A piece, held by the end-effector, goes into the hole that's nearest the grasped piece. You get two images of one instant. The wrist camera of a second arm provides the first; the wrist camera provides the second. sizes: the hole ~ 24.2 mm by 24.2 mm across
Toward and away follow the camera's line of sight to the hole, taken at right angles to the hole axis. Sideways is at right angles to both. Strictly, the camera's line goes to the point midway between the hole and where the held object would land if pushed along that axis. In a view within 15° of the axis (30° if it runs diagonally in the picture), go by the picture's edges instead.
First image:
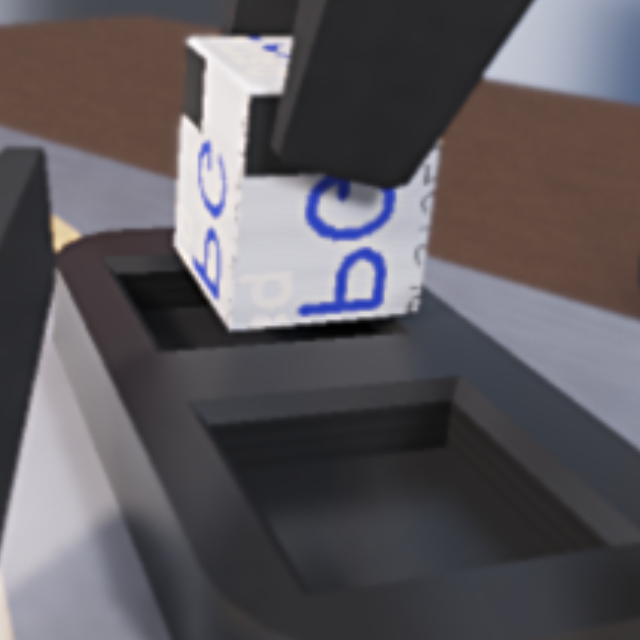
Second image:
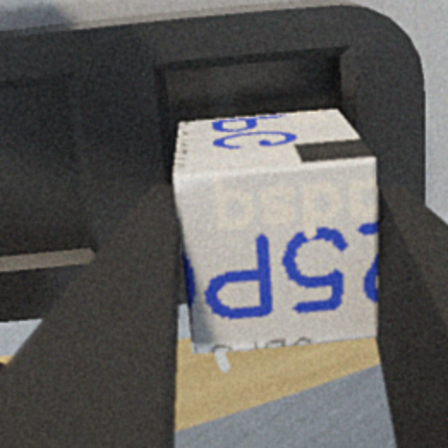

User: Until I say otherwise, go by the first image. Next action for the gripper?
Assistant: Swing the piece's back end 5 degrees farther from the camera, pivoting on its leading end. Shift the piece 4.9 mm left and 1.7 mm closer to the camera. Then slide it straight in.
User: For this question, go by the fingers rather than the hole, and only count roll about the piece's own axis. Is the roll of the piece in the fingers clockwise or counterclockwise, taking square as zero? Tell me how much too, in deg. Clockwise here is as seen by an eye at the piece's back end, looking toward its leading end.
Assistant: 5 degrees counterclockwise
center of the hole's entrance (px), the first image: (245, 292)
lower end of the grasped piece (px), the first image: (289, 281)
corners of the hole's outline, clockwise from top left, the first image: (116, 261), (304, 252), (390, 328), (169, 344)
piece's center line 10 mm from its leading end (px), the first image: (297, 198)
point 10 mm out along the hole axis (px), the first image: (251, 207)
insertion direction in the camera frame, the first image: [-0.07, 0.98, 0.21]
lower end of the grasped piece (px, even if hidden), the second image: (263, 190)
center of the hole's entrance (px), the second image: (261, 151)
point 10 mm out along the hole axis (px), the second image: (274, 173)
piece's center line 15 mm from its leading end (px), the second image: (273, 227)
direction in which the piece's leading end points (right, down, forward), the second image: [0.00, -0.27, 0.96]
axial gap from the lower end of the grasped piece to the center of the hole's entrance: 1.2 mm
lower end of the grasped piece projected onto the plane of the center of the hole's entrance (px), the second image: (262, 187)
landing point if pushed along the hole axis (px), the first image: (289, 290)
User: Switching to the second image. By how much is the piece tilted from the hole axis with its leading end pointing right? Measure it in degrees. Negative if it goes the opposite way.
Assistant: 4
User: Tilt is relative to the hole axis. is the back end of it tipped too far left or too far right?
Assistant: left
